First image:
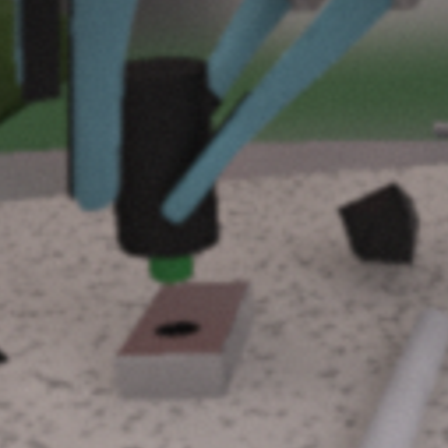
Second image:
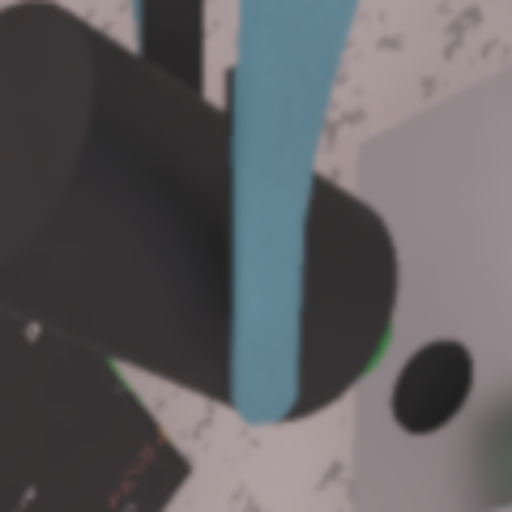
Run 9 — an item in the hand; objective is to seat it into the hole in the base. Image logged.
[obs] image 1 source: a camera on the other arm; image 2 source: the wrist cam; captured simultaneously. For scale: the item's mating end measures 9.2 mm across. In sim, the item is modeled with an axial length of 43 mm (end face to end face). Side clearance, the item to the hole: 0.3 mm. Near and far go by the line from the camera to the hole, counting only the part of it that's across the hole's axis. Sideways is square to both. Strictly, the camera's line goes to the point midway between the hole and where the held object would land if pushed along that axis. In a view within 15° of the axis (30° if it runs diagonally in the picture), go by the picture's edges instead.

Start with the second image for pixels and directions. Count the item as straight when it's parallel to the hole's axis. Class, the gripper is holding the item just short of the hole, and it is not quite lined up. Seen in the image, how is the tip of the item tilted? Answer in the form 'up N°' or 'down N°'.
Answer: up 3°

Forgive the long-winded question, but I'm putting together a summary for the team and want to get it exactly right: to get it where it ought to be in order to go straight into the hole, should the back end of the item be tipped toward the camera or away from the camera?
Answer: Away

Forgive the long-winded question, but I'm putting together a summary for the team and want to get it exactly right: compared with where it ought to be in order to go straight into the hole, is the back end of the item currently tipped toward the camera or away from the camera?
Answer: Toward
